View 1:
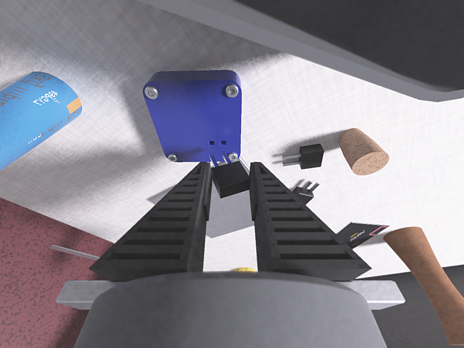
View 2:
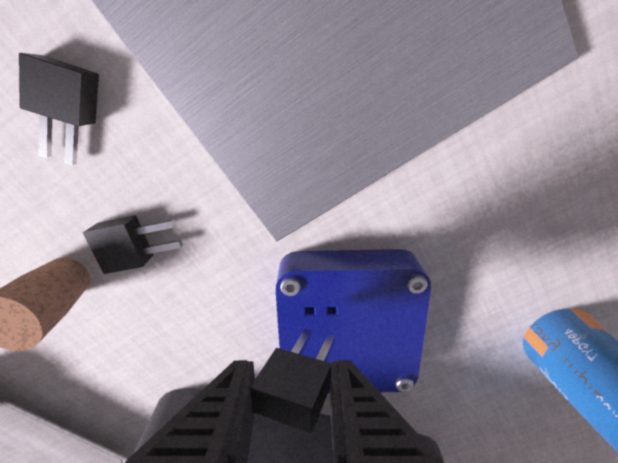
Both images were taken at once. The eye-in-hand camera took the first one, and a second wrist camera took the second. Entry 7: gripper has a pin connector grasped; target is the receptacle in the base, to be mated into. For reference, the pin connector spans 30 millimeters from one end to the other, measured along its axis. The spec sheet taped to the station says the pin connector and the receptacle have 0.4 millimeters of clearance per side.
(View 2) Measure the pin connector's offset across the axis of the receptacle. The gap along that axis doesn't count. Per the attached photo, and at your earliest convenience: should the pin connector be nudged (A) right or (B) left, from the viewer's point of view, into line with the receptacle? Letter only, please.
A
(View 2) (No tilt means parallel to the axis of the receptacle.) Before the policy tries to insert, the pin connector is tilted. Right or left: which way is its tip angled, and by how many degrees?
Right, 21 degrees
